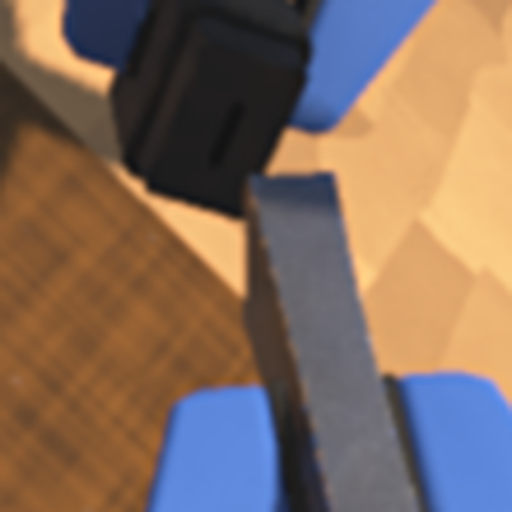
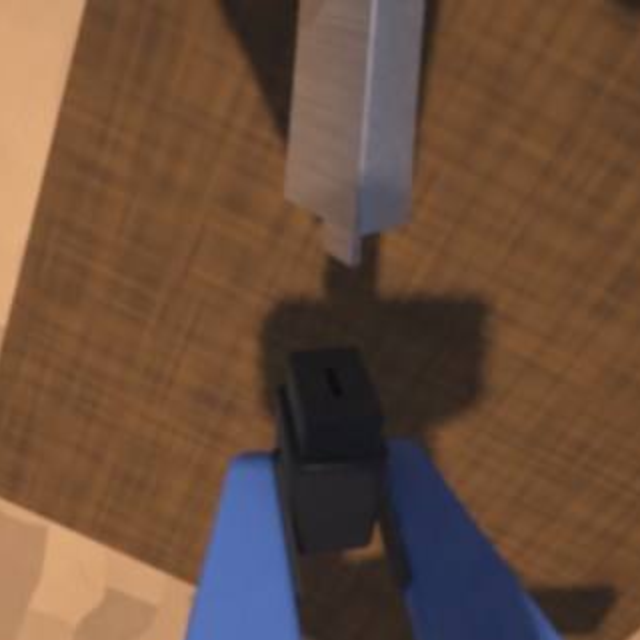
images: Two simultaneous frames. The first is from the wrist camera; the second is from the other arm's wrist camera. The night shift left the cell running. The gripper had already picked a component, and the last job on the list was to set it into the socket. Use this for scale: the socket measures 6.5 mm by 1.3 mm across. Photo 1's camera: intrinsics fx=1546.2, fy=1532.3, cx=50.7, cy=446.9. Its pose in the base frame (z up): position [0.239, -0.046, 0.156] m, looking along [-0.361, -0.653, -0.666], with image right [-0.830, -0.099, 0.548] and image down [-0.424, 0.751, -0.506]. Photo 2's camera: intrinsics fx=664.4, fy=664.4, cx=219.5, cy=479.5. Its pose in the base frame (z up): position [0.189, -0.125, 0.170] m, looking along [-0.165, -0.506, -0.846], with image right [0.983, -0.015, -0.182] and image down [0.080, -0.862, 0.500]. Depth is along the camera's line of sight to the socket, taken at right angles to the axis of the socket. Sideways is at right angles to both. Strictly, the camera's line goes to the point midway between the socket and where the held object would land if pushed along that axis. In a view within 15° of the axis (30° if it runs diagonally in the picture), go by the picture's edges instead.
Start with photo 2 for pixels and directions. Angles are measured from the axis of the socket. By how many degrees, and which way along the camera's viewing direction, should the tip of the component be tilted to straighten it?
5° away from the camera

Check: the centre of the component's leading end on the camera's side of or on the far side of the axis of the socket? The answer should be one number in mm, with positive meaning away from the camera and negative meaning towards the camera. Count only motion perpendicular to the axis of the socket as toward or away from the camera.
-2

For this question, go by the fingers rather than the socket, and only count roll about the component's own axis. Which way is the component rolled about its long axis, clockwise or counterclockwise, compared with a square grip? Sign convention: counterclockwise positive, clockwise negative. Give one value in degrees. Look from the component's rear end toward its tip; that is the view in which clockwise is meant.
0

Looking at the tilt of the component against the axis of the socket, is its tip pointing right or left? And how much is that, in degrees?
right, 1°

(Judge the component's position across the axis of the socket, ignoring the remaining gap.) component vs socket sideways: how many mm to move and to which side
1 mm, right

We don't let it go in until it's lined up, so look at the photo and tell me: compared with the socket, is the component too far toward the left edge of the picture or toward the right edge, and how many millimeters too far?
Toward the left edge, 1 mm

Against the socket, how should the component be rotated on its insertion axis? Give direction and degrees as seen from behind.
Clockwise 23°

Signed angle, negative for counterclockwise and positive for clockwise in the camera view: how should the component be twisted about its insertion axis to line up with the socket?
23°
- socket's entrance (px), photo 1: (226, 135)
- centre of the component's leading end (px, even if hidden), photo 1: (279, 217)
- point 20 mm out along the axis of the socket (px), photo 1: (261, 237)
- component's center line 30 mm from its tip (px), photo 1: (340, 458)
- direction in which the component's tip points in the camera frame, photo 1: [-0.01, -0.63, 0.78]
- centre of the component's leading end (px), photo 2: (339, 256)
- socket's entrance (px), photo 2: (334, 381)
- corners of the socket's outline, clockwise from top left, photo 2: (324, 366), (334, 366), (344, 396), (333, 397)
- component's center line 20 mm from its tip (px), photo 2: (356, 37)
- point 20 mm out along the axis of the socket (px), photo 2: (349, 235)
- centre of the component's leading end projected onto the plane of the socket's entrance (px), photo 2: (326, 389)
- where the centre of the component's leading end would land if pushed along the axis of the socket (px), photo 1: (244, 126)
